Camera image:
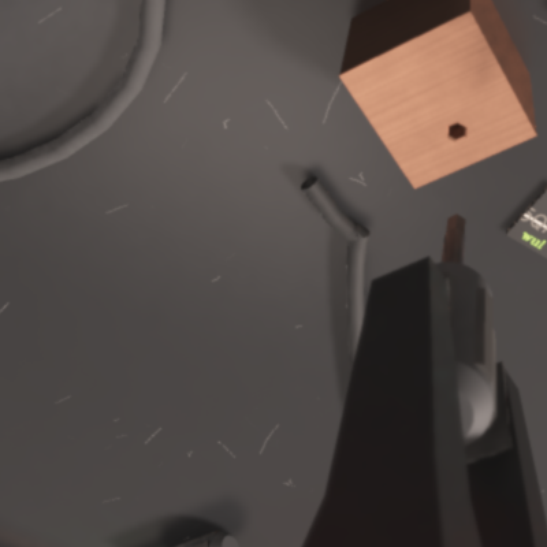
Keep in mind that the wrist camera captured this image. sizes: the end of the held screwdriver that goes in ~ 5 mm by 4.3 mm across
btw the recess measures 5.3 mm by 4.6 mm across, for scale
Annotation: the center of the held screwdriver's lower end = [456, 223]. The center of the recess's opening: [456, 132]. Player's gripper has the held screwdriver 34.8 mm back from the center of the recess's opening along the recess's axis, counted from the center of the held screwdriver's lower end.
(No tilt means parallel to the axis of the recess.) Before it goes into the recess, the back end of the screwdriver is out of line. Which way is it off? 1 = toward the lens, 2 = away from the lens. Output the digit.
1

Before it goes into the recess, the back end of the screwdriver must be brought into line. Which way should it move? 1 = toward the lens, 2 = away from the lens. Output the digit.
2

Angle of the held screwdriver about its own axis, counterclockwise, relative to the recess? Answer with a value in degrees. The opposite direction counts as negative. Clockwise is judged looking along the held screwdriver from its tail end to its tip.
-1

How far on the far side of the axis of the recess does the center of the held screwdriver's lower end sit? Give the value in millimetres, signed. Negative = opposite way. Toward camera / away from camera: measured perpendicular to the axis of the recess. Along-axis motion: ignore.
+4

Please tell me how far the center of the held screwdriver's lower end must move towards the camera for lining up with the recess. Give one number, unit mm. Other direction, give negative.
+4
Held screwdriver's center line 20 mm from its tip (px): [453, 255]
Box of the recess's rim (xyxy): [448, 124, 465, 140]
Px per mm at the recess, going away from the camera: 3.3
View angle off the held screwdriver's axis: 21°
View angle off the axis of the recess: 31°
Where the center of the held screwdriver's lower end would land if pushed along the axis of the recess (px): [457, 145]
